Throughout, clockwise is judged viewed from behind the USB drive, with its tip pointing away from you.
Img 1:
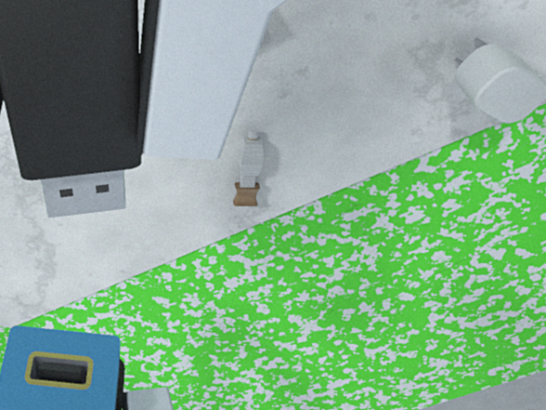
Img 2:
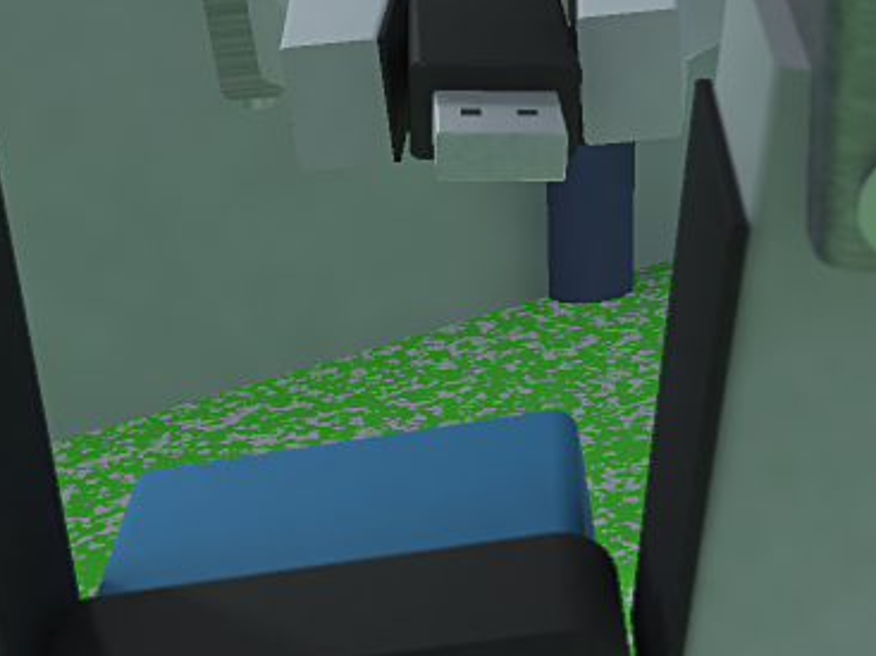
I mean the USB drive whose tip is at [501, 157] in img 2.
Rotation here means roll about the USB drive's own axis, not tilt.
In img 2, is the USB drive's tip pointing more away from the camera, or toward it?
Toward

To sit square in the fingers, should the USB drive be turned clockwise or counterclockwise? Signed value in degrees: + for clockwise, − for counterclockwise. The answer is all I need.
+8
